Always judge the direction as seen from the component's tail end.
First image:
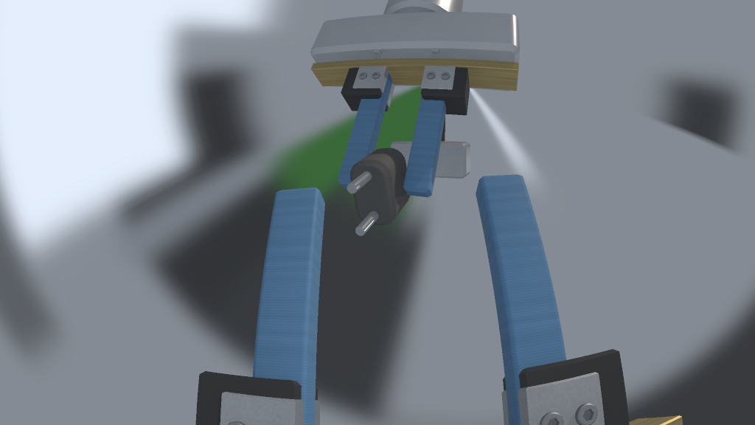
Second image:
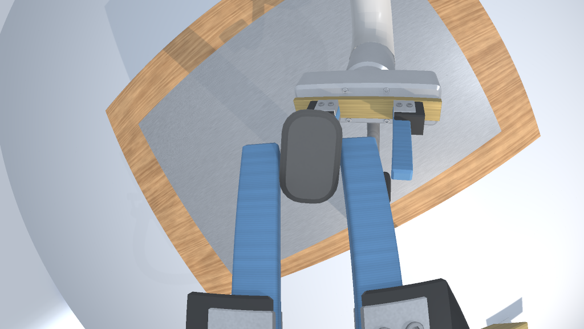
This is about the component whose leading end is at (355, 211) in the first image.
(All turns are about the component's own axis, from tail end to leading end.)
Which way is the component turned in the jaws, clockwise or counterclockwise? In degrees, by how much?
clockwise, 8°
